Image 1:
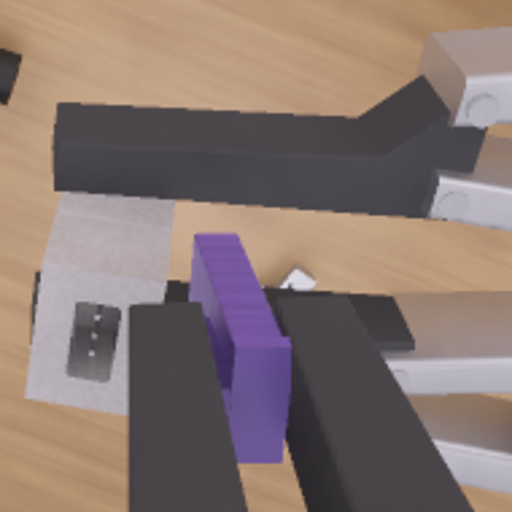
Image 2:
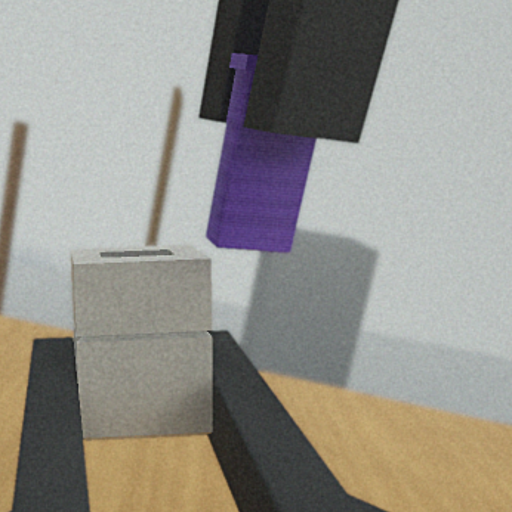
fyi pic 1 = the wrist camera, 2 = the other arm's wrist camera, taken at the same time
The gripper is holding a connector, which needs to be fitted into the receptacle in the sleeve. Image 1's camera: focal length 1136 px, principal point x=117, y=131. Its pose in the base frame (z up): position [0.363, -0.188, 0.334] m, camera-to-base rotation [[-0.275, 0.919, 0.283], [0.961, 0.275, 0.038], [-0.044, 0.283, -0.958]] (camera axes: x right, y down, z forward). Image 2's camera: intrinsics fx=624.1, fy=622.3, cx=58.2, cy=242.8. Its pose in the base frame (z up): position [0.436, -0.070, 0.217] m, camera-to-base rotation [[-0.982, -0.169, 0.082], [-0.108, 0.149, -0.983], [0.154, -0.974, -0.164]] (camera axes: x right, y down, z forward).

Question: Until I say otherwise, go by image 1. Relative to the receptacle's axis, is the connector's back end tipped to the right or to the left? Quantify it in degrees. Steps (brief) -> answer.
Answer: Tip at x=212, y=276
20 mm back along its center line: x=244, y=364
If it were straight, that would be at x=208, y=382
The difference has a component of 33.3 px to the right
At about 9.44 px/mm, that's 33.3 / 9.44 = 3.5 mm
Its back end leans asin(3.5 / 20) = 10° that way, so its tip points to the left
Answer: 10 deg right
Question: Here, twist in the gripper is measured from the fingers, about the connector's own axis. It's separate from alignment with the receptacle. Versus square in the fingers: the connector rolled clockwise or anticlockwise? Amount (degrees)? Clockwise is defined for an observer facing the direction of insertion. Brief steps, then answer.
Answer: Across its tip, its midline runs from x=190, y=276 to x=234, y=276
Square in the fingers, that would run from x=190, y=278 to x=234, y=274
So it's rolled about 5° clockwise
Answer: 5 deg clockwise
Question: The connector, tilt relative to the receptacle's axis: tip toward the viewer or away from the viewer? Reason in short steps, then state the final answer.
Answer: Tip at x=212, y=276
20 mm back along its center line: x=244, y=364
If it were straight, that would be at x=208, y=382
The difference has a component of 19.4 px toward the viewer
At about 7.46 px/mm, that's 19.4 / 7.46 = 2.6 mm
Its back end leans asin(2.6 / 20) = 7° that way, so its tip points away from the viewer
Answer: Away
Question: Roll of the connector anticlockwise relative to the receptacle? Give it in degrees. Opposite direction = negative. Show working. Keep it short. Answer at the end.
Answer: Across its tip, its midline runs from x=190, y=276 to x=234, y=276
Matched to the receptacle, that would run from x=190, y=274 to x=234, y=278
So it's rolled about 5° anticlockwise
Answer: 5
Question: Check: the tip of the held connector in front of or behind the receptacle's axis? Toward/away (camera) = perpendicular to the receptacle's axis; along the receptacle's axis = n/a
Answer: In front
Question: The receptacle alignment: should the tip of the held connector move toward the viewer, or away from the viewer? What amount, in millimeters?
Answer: 14.5 mm away
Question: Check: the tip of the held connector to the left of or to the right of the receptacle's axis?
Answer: Right
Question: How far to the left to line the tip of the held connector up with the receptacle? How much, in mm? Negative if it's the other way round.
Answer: 14.0
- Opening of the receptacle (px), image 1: x=93, y=342
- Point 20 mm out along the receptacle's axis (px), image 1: x=73, y=450
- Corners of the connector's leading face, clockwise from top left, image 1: x=193, y=231, x=238, y=232, x=230, y=319, x=186, y=319
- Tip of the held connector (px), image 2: x=246, y=245
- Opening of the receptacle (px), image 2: x=136, y=253
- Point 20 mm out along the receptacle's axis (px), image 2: x=133, y=137
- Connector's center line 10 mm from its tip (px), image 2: x=260, y=182
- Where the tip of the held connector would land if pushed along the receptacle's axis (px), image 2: x=246, y=263
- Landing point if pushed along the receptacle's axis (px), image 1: x=212, y=264
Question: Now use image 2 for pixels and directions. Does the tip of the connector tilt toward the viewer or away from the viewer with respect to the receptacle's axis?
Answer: Away
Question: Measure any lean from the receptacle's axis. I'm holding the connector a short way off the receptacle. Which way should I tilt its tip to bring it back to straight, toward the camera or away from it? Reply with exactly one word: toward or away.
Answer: toward
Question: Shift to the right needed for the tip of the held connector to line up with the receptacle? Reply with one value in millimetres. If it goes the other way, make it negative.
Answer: -17.8
